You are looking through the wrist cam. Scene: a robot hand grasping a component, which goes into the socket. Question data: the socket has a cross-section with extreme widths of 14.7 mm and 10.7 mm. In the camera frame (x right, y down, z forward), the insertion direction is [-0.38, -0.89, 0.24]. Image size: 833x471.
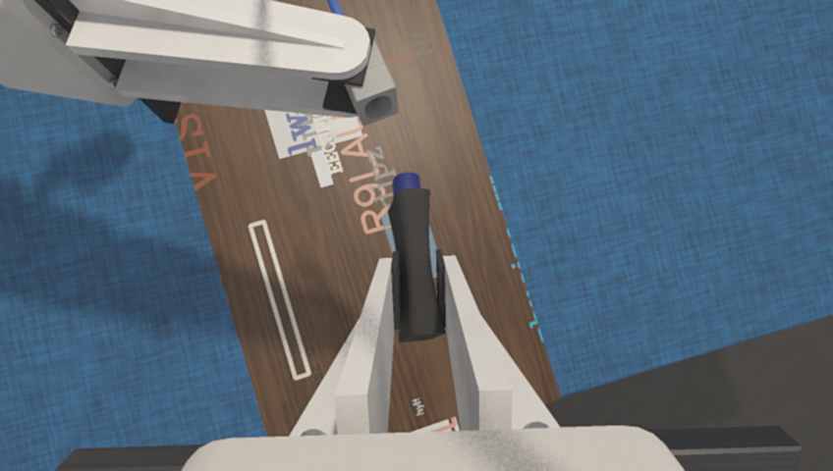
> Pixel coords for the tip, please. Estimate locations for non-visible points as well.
(405, 179)

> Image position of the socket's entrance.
(378, 107)

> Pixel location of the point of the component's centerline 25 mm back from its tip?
(411, 240)

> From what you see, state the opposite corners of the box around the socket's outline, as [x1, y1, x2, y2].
[364, 95, 392, 118]

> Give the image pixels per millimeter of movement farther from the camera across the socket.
1.3

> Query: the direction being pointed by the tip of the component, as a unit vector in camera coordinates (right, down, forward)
[-0.09, -0.96, 0.28]

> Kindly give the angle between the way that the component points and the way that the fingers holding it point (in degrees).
59.8

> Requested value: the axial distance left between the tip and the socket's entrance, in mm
25

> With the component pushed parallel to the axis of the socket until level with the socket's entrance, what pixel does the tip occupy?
(382, 126)

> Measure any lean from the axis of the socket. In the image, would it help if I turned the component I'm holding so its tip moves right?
No

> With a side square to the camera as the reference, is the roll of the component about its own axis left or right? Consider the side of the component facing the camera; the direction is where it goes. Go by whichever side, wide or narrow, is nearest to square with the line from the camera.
right

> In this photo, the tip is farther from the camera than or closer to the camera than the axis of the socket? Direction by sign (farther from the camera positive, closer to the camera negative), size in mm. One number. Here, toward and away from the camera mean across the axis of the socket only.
15

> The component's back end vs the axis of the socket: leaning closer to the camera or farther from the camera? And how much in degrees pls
3.6 degrees closer

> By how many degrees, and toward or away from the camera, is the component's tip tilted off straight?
3.6 degrees, away from the camera.

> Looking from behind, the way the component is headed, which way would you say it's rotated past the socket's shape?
Clockwise.

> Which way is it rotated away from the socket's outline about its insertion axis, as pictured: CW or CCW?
CW

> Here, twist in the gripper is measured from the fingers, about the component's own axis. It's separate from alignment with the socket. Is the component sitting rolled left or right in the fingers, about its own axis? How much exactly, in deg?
12.5 degrees right
